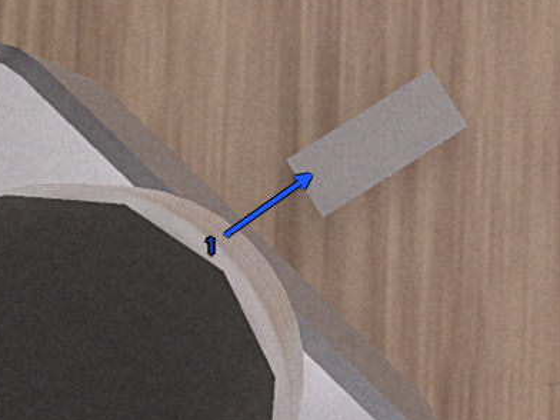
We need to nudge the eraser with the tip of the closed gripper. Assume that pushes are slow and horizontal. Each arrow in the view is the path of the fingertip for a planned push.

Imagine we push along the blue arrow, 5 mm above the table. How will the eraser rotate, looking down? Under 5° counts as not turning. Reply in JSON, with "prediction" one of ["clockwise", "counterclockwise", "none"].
{"prediction": "none"}
